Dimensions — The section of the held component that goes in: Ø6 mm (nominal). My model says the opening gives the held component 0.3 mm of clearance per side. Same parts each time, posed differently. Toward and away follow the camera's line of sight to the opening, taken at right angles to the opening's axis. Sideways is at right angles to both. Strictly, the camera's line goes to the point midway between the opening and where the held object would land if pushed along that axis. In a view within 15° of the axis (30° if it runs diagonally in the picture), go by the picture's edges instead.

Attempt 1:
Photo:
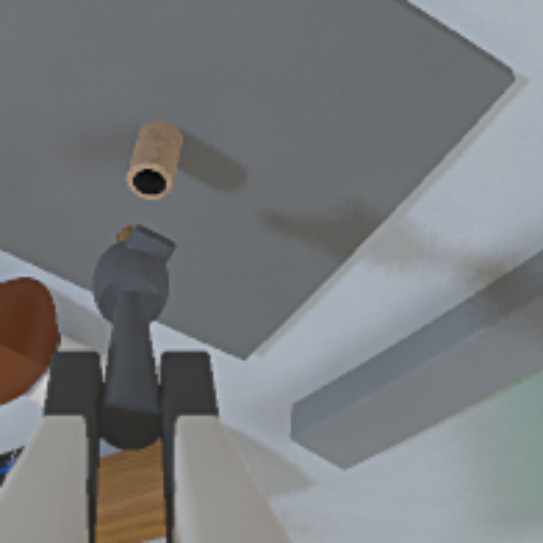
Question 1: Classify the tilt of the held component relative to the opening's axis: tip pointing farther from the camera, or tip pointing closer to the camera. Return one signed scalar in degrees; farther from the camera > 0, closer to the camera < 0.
21
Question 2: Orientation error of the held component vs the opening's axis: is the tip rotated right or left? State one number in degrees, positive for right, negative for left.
-6

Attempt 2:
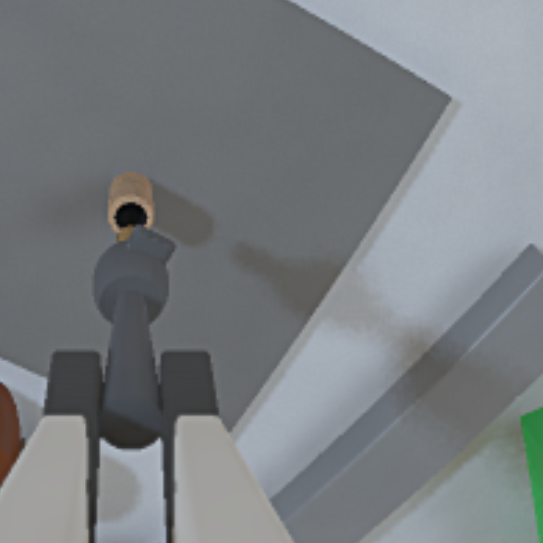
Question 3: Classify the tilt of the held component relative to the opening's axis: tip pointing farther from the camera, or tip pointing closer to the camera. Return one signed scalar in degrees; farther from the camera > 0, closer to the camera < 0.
0
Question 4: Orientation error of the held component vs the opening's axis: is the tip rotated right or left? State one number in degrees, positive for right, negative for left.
0

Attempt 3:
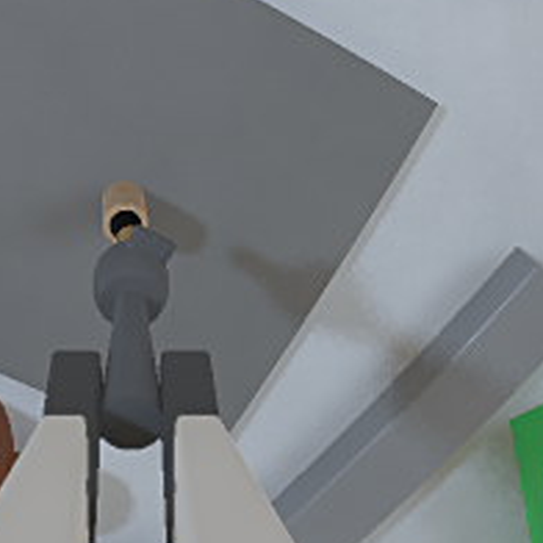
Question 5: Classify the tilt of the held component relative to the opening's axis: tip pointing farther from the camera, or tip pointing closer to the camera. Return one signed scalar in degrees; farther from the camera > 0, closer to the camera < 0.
-2
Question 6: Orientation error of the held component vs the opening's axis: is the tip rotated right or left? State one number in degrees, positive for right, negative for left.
2

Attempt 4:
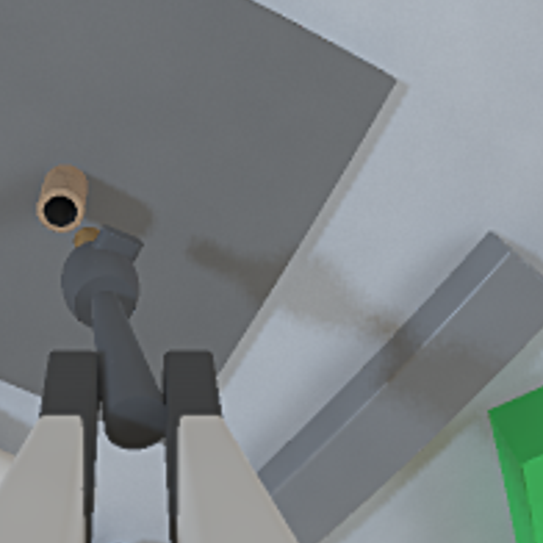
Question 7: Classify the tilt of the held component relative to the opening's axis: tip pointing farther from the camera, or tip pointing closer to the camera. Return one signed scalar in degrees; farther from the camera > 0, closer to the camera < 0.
2
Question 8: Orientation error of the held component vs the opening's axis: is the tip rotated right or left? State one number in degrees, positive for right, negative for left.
-9

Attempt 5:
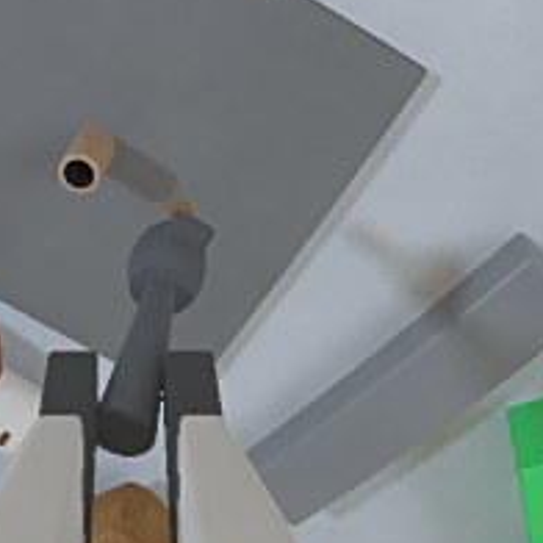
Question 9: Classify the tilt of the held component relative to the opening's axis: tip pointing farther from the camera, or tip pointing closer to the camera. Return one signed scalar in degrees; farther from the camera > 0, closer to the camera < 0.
-1
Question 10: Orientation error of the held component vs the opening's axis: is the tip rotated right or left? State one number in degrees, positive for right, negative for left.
-1

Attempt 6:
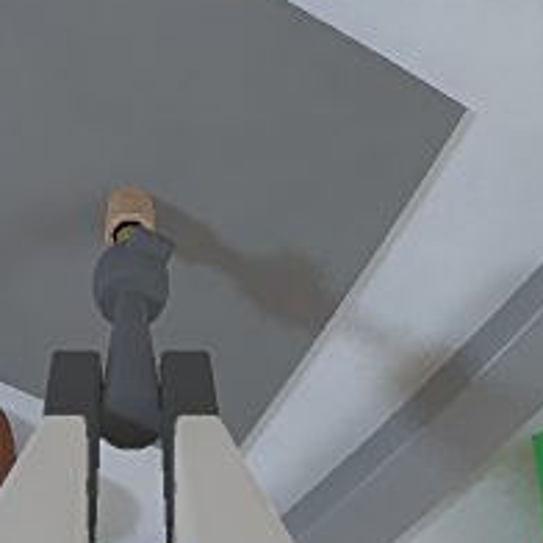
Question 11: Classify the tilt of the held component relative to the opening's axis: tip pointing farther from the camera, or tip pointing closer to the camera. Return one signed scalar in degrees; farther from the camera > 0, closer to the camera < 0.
0
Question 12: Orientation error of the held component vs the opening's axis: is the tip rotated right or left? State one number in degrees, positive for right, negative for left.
0

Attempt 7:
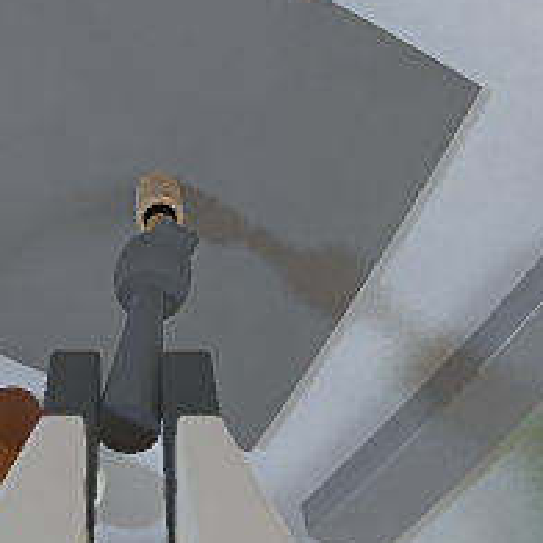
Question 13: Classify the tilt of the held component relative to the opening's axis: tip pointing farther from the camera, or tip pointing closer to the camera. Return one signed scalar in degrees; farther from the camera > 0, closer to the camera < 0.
-3
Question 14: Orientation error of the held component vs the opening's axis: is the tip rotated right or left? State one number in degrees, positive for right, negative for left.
6

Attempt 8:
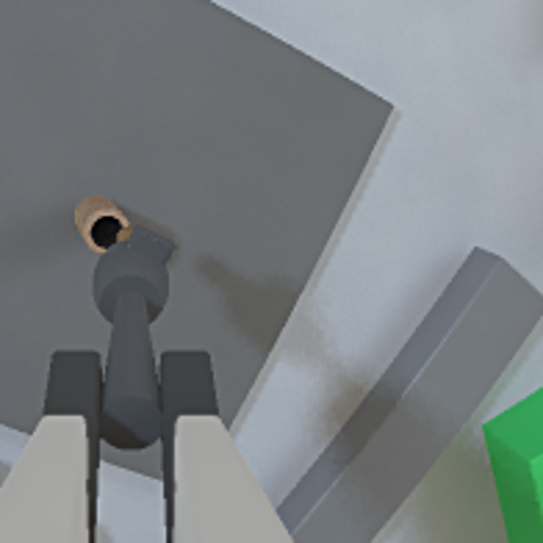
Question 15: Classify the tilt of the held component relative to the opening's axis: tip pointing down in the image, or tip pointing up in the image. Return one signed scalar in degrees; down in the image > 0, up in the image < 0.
-10
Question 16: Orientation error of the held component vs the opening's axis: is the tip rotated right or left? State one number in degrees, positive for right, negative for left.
11
